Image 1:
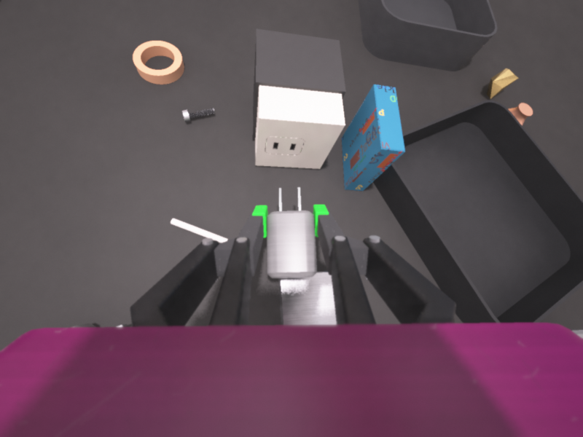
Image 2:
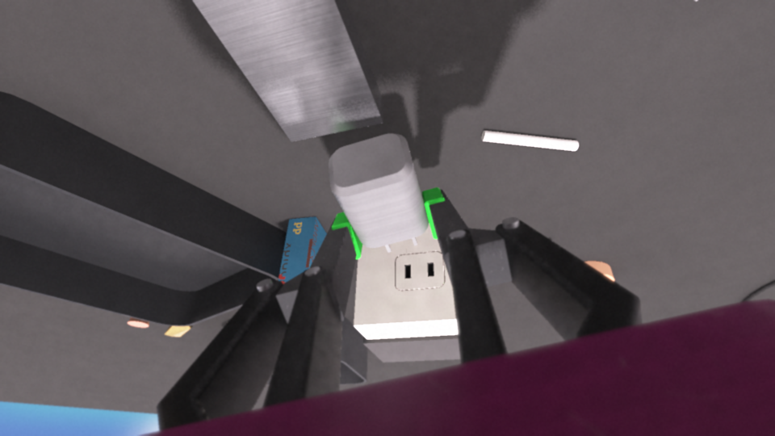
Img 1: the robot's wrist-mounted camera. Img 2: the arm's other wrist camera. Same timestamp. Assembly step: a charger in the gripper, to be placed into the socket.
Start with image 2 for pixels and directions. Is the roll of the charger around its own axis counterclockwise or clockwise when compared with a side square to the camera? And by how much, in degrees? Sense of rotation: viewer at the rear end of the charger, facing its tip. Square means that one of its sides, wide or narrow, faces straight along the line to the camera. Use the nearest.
8.9° clockwise
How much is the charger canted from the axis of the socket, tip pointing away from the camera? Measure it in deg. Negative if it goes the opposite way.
-1.8
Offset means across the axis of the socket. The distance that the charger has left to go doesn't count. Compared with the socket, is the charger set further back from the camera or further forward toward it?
Further forward
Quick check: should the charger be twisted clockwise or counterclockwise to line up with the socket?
clockwise
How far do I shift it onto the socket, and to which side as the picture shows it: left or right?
2.9 mm to the right
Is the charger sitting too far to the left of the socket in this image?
Yes
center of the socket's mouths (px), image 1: (284,146)
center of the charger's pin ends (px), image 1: (289,189)
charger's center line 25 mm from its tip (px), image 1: (290,224)
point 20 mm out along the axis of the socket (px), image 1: (285,170)
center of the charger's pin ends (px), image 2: (401,243)
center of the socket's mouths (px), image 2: (419,270)
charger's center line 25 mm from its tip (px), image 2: (389,213)
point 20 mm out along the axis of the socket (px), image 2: (412,253)
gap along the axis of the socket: 35.0 mm
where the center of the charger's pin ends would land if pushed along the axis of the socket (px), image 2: (415,274)
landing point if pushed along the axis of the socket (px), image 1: (287,145)
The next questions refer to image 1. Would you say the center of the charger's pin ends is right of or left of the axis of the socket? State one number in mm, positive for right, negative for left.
2.7
